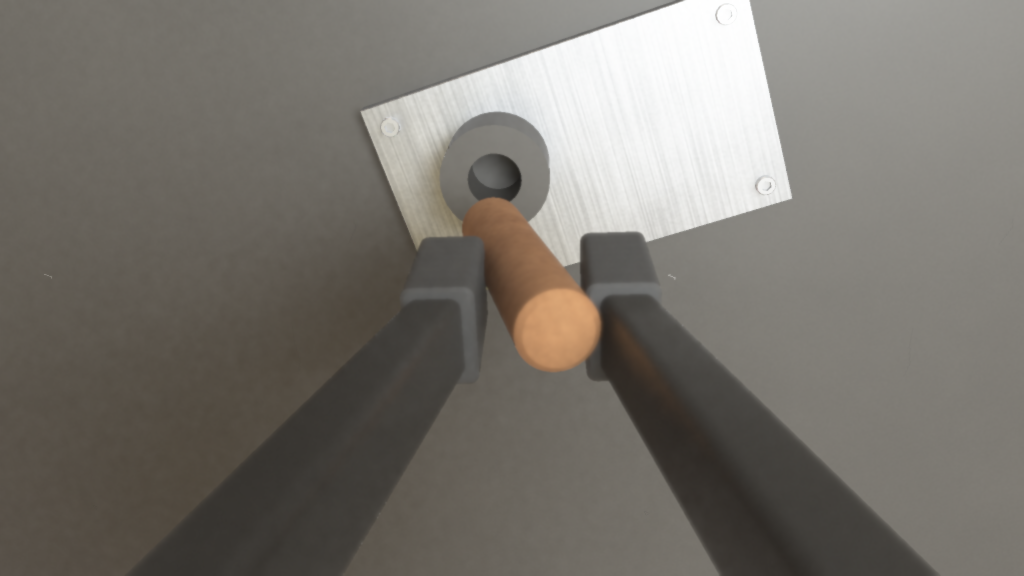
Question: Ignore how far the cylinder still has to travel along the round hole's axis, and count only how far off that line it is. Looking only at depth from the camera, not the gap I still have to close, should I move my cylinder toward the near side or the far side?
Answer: Toward the near side.
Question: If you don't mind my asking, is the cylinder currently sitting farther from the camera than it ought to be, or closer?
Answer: farther
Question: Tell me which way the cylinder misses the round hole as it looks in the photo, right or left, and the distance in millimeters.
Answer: Right, 1 millimeter
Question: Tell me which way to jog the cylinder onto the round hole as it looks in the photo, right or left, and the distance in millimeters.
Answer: Left, 1 millimeter
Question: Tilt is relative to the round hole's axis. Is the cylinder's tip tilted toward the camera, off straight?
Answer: No.
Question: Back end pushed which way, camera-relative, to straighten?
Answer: Away from the camera.
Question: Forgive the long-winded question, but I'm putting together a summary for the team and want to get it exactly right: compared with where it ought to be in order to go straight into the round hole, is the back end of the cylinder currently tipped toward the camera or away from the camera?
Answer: Toward
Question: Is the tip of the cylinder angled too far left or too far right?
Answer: Too far left
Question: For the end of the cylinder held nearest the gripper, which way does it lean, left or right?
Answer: right
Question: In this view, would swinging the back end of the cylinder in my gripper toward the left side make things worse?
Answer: No
